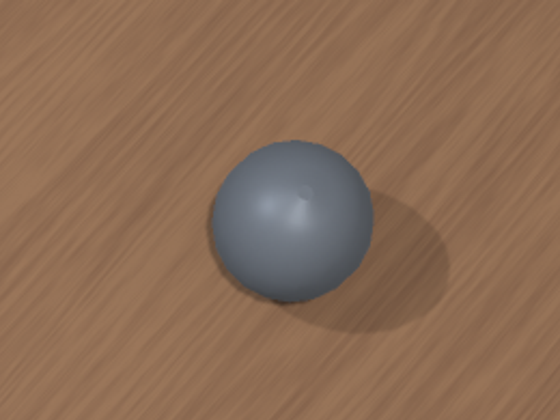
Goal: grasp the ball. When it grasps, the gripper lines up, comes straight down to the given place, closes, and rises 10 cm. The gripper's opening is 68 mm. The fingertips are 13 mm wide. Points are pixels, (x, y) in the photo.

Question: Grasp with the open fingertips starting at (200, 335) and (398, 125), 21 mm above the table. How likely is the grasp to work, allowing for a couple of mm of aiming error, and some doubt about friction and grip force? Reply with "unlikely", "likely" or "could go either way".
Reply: likely
